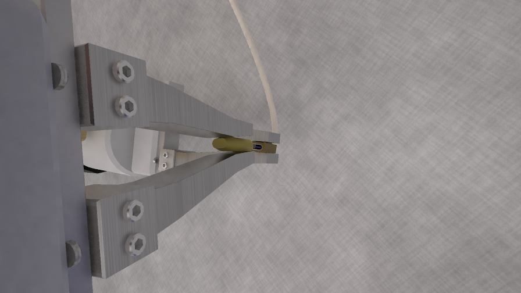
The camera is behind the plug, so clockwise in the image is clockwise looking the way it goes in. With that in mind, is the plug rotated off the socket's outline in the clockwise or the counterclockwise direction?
It's rotated off in the counterclockwise direction.
